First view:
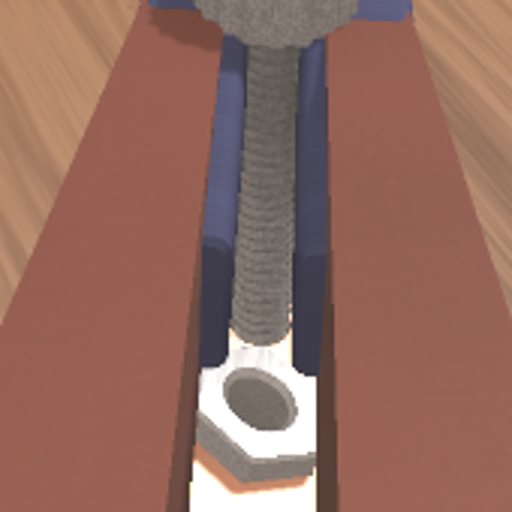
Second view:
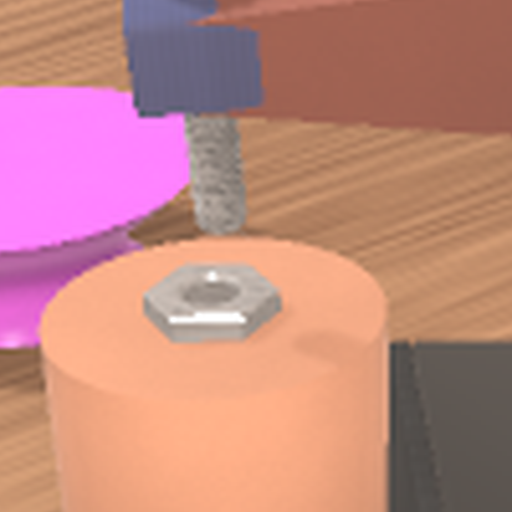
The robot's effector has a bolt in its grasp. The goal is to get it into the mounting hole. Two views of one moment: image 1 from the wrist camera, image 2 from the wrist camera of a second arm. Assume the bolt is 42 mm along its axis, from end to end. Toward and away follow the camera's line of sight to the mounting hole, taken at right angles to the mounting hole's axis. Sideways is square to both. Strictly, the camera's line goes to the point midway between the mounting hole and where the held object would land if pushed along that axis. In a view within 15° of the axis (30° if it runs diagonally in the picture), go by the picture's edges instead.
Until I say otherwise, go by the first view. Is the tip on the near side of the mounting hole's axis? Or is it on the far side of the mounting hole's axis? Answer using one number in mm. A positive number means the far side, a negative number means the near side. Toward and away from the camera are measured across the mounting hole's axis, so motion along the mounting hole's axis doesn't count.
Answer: -3.1
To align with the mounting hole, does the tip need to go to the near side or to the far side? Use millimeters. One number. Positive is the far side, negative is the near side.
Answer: 3.1
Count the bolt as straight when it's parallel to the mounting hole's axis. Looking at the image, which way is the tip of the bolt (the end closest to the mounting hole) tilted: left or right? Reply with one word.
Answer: right
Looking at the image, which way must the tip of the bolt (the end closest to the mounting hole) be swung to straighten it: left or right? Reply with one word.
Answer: left
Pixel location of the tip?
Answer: (260,326)
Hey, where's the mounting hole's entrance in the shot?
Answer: (260,399)
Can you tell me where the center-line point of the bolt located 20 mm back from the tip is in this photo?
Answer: (268,157)
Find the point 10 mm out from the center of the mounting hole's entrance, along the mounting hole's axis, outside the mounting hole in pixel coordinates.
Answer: (294,329)
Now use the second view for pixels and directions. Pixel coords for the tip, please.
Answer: (221,217)
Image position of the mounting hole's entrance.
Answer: (210,289)
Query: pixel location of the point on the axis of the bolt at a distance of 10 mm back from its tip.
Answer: (214,150)
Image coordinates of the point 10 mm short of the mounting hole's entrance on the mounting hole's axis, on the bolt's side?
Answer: (204,211)
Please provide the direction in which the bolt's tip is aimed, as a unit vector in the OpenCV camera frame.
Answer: [0.07, 0.64, 0.77]
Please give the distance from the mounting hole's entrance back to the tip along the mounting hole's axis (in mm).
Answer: 10.8
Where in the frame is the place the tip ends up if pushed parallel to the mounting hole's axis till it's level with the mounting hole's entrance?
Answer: (228,303)
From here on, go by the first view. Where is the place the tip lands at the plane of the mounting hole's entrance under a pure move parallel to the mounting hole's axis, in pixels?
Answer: (223,403)
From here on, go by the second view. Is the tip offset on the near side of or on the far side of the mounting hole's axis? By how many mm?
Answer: 3.9 mm to the near side
